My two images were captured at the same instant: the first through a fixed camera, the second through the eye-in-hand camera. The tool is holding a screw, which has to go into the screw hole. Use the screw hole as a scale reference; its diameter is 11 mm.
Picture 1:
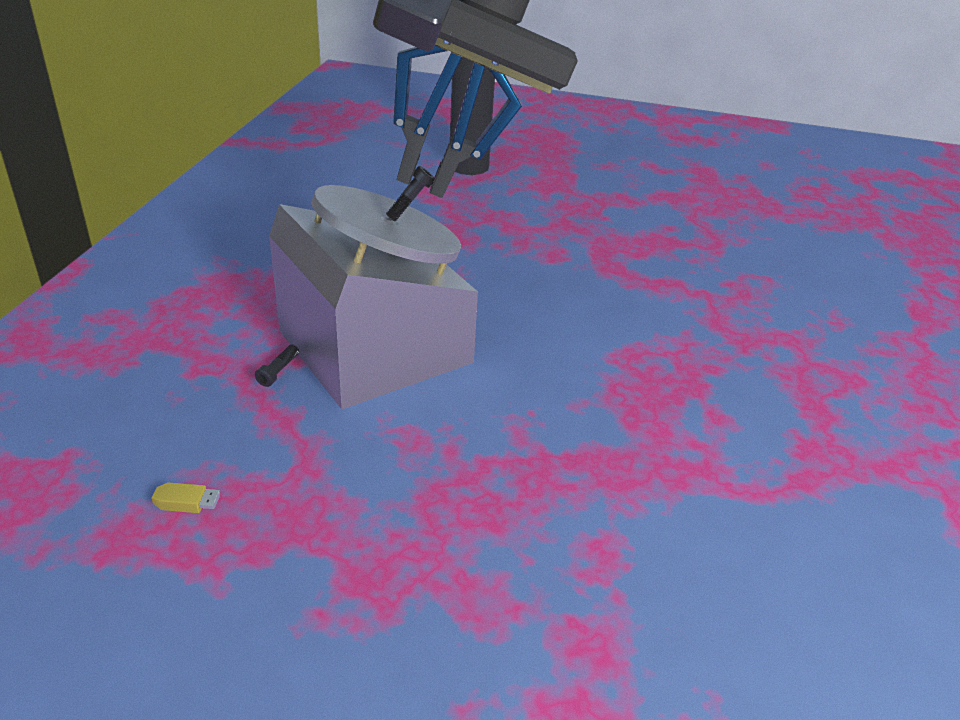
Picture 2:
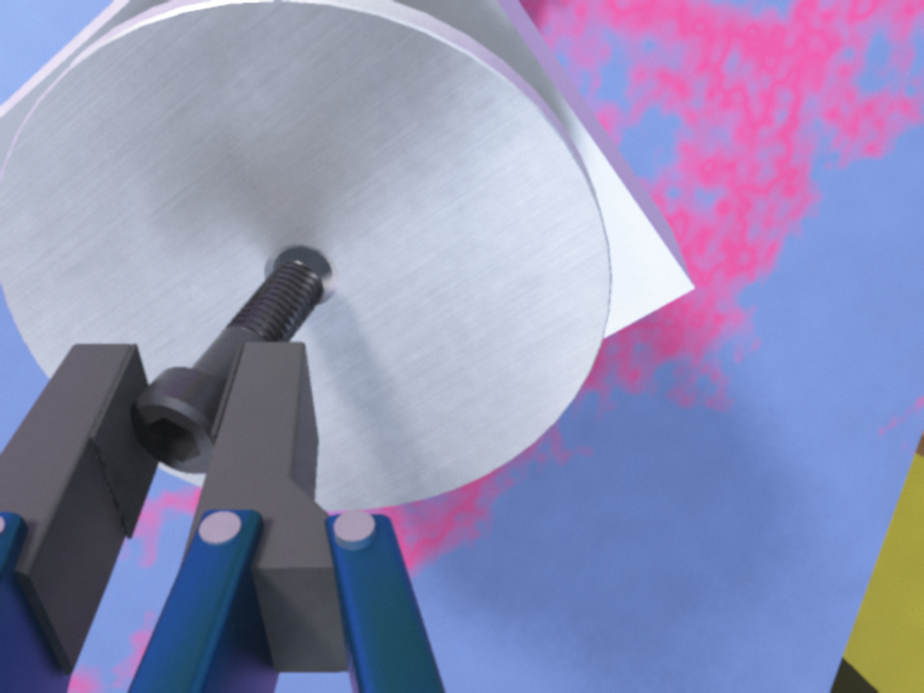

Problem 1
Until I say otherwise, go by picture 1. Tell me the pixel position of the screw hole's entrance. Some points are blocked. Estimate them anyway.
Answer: (389, 220)
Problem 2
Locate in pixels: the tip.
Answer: (390, 217)
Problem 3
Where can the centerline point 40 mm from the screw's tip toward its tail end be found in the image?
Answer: (425, 174)
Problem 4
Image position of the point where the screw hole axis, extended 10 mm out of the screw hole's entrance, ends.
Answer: (394, 208)
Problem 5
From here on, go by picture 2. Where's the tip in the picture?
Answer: (299, 282)
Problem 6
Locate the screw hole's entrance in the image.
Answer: (301, 276)
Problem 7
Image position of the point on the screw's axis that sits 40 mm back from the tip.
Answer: (181, 430)
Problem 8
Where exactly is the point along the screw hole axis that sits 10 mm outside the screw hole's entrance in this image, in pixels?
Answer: (294, 308)
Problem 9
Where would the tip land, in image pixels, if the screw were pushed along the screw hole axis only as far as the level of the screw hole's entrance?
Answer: (302, 273)
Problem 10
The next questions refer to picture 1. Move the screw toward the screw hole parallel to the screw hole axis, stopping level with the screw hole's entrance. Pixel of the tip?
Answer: (389, 221)
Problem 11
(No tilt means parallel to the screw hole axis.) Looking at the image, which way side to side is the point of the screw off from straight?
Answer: Left
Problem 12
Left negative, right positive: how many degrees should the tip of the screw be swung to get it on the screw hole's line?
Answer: 18°
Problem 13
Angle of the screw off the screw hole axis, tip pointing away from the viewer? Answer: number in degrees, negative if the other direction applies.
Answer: -1
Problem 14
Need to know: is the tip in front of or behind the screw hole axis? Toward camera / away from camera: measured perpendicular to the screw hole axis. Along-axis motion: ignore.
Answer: in front
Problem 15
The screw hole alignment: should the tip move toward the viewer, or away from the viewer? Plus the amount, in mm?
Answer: away, 1 mm
